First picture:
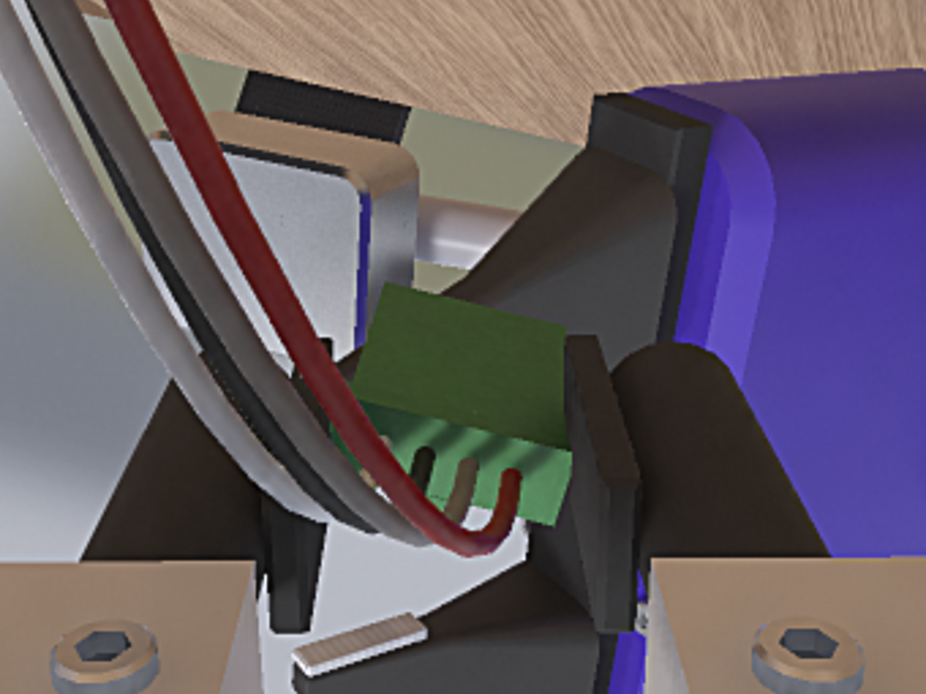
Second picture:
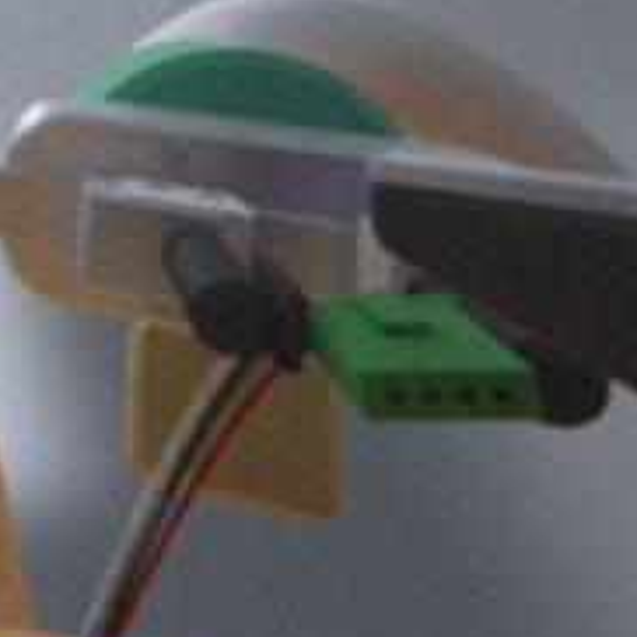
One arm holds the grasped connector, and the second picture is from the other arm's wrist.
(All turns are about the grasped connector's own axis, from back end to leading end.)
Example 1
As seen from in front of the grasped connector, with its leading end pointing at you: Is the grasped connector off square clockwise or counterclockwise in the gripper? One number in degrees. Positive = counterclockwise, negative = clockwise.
13.9
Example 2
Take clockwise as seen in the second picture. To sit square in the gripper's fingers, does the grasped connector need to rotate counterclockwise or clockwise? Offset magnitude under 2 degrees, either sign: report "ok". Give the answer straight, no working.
clockwise
